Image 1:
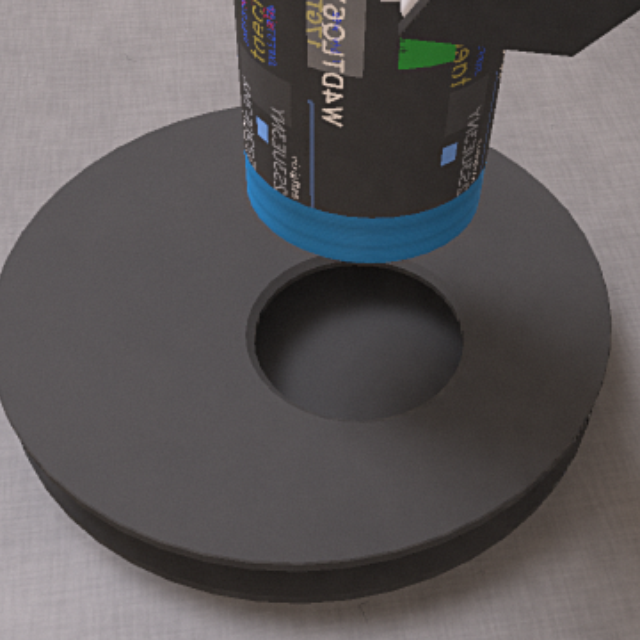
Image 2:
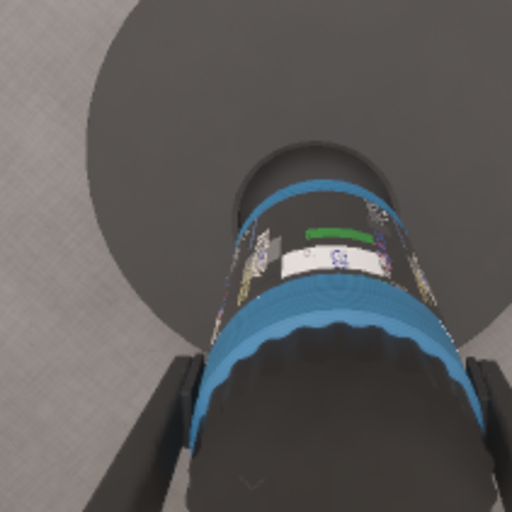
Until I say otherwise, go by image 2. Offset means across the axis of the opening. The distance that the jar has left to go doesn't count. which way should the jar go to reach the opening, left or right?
left
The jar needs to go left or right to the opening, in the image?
Left
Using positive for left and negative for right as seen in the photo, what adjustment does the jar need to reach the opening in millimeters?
+3.2 mm
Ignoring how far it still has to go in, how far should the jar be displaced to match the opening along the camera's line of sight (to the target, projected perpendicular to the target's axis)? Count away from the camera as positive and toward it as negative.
+2.0 mm
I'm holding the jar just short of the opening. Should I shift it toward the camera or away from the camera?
I should shift it away from the camera.
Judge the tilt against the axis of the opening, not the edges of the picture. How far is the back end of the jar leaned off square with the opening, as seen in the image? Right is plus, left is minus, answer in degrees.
3°
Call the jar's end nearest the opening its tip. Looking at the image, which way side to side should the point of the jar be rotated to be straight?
Right
